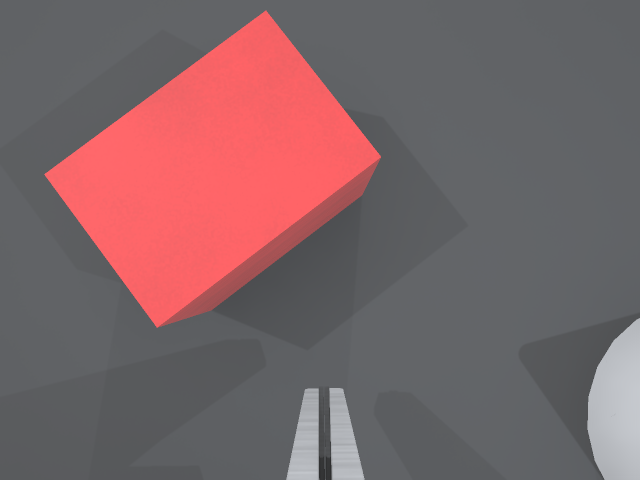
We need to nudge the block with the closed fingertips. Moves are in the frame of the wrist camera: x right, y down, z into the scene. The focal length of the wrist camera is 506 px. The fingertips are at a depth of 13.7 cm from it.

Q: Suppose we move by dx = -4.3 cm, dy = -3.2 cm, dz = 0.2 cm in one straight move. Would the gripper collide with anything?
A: Yes.

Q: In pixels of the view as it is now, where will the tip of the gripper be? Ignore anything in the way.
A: (167, 278)

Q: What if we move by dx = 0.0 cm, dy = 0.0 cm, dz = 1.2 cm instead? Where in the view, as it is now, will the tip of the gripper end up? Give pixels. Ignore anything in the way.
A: (323, 385)
